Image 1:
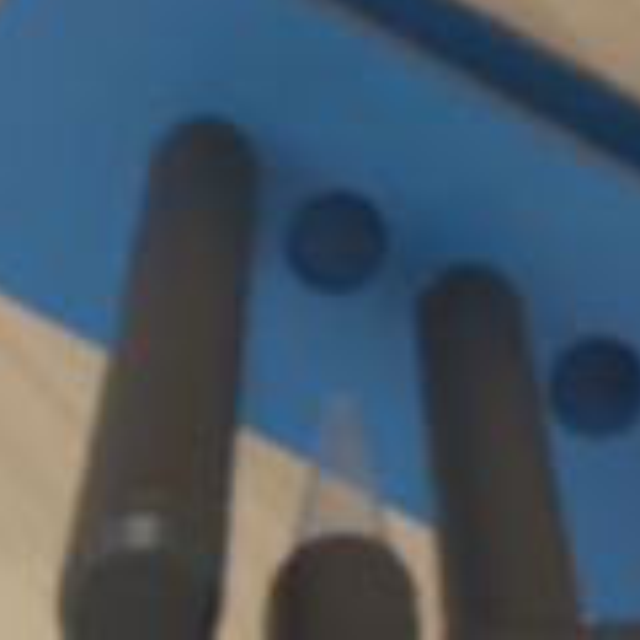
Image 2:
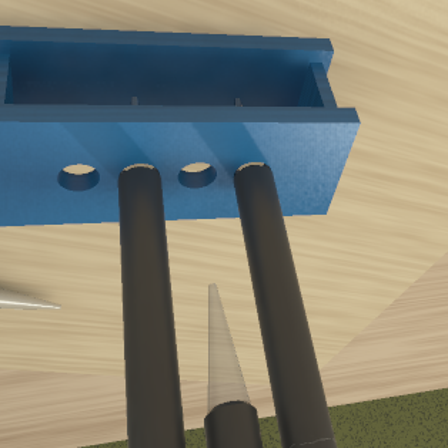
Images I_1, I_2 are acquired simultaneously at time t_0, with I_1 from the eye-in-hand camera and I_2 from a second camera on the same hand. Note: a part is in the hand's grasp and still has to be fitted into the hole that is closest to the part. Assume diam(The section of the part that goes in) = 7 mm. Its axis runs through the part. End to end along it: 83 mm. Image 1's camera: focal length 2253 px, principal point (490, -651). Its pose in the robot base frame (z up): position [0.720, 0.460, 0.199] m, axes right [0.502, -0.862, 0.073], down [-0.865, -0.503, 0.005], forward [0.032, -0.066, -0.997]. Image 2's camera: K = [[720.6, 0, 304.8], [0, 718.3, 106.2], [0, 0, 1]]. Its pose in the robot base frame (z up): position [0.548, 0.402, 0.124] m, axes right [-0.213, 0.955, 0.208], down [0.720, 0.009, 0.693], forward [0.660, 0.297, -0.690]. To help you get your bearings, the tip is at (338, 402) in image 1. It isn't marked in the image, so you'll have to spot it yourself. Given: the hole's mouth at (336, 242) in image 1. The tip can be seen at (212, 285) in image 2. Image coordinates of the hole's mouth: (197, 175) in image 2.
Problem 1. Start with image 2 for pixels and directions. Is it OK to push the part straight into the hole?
Yes. It's lined up and straight, so guide it straight in.
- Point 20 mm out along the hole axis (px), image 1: (337, 361)
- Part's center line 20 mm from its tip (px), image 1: (340, 570)
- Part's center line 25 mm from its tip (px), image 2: (231, 422)
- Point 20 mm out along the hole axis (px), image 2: (208, 257)
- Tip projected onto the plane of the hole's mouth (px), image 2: (197, 176)
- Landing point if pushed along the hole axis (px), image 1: (336, 241)
